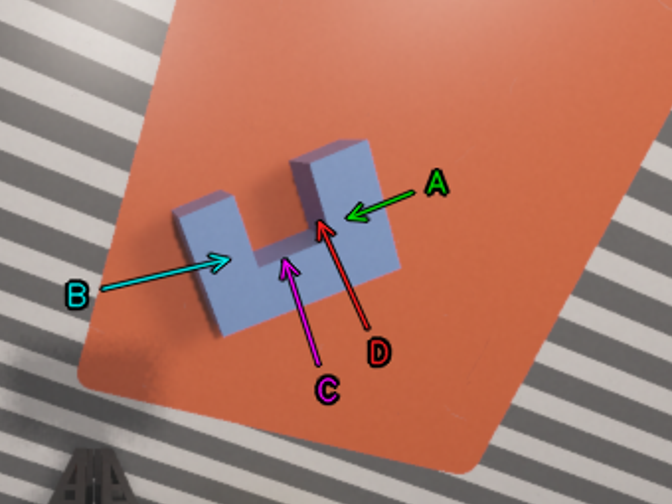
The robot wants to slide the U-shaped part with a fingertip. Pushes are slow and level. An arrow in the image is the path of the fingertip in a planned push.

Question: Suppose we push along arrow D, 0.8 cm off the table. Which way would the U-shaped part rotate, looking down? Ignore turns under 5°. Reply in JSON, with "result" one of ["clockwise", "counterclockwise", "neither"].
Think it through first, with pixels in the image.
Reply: The push goes from (367, 328) to (319, 222).
In the image, it goes mostly up.
The center of mass is at (284, 245). Projected to the push's height, it's at (280, 243).
The push's line passes right of the center of mass.
Pushing up, right of the center of mass, turns it counterclockwise.
Answer: {"result": "counterclockwise"}
